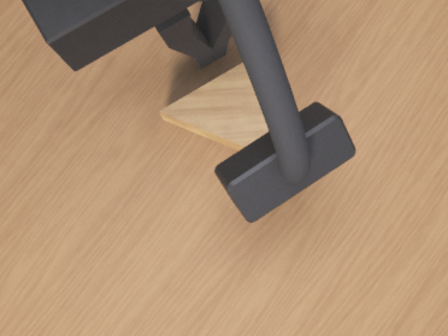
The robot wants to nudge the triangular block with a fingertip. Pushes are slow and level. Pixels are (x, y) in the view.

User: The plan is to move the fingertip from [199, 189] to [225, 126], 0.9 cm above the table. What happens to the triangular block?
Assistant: It slides along with almost no turn.
